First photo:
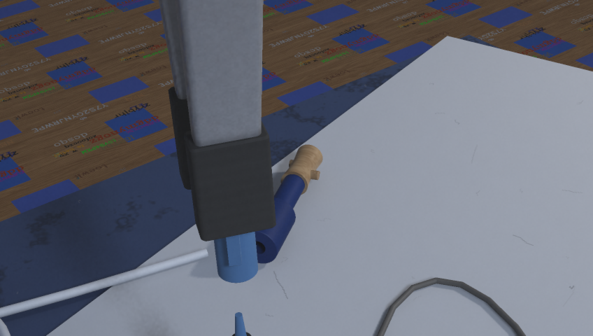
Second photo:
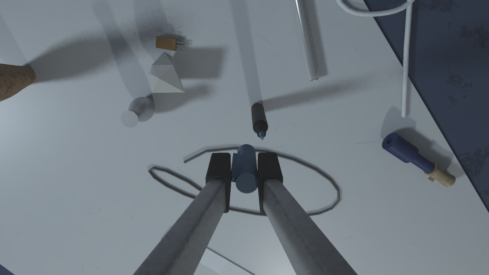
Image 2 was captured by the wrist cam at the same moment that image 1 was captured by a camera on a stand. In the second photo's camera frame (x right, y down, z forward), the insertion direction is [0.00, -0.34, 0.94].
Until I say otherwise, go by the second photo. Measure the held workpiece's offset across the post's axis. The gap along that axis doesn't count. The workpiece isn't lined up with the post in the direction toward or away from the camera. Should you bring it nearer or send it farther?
Farther
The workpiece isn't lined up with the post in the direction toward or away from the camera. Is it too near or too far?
Too near
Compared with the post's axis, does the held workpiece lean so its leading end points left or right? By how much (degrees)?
0°
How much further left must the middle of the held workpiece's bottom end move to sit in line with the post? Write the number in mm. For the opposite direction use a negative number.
-10.0
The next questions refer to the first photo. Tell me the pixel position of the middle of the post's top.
(238, 314)
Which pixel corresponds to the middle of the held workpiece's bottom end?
(238, 270)
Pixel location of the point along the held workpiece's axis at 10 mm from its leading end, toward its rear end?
(234, 238)
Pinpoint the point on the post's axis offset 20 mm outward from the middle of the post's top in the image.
(231, 255)
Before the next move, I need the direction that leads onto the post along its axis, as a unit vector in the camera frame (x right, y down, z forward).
[0.05, 0.84, 0.54]
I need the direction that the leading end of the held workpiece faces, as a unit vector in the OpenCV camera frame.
[0.05, 0.84, 0.54]
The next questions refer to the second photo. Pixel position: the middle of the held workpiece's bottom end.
(246, 152)
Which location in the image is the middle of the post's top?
(262, 138)
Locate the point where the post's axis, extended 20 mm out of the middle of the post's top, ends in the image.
(264, 150)
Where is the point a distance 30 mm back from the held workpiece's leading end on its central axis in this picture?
(246, 178)
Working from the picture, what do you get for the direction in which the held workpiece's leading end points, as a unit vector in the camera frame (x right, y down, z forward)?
[0.00, -0.34, 0.94]
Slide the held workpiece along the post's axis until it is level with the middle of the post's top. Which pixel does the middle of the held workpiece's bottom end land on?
(246, 137)
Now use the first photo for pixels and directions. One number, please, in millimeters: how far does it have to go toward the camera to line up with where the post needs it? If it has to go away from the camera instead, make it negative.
-10.0 mm
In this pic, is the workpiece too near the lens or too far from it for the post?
Too near
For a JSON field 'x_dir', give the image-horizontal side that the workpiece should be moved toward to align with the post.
left
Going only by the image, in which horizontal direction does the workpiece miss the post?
Rightward
